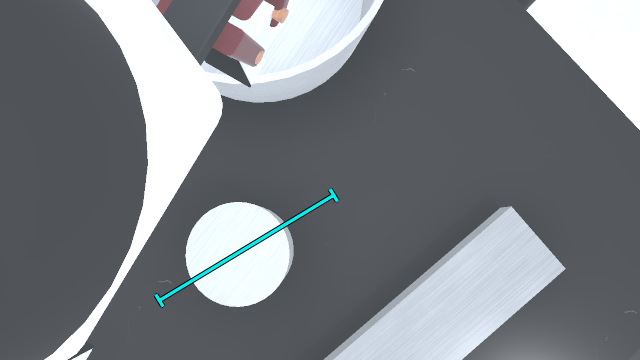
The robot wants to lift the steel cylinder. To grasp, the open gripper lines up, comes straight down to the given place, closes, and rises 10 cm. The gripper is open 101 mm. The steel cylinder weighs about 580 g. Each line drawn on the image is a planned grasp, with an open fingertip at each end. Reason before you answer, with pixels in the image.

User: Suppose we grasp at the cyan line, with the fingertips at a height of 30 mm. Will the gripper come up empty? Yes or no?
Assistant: Open fingertips: (159, 300) and (333, 195)
Way in: clear.
The fingers overlap it by 8 mm from their tips.
Width at the pads: 50 mm
Once gripped, the pads press on it head-on.
Weight: about 580 g
Center of mass: (243, 252), 1 mm horizontally from the middle of where it's gripped
The pads can hold that.
Answer: No
